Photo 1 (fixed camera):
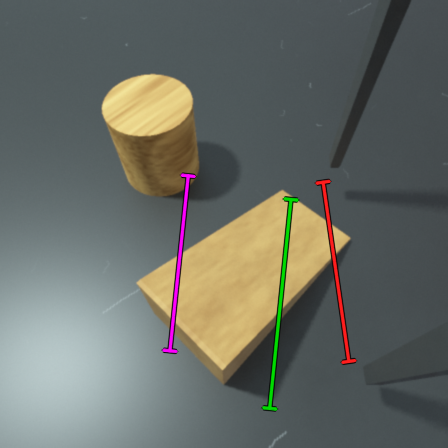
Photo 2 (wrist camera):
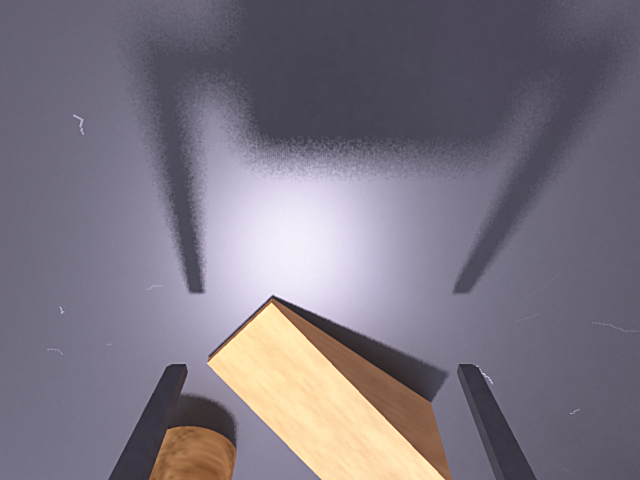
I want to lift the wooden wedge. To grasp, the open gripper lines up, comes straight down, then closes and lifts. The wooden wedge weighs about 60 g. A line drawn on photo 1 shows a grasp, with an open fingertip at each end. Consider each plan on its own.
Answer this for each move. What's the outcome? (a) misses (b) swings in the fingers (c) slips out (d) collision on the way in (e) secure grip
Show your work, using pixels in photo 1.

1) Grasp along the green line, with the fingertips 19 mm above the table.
Open fingertips: (269, 408) and (291, 199)
Way in: clear.
The fingers overlap it by 9 mm from their tips.
They meet a corner or a slope.
That's too steep for friction to hold.
Answer: c

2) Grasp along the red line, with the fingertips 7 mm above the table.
Open fingertips: (348, 361) and (323, 182)
Way in: clear.
The fingers overlap it by 3 mm from their tips.
They meet a corner or a slope.
That's too steep for friction to hold.
Answer: c
